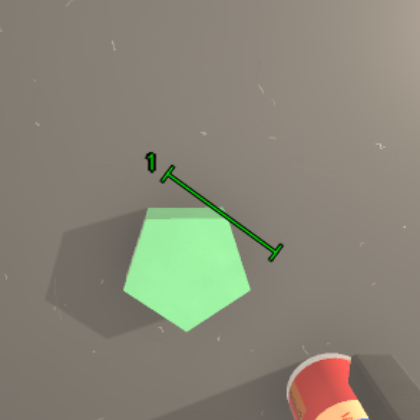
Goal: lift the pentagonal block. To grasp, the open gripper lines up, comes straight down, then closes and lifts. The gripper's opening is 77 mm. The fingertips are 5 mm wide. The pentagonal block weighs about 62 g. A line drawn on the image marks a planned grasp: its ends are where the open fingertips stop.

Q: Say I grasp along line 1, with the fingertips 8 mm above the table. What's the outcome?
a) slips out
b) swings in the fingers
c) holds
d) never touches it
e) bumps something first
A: a
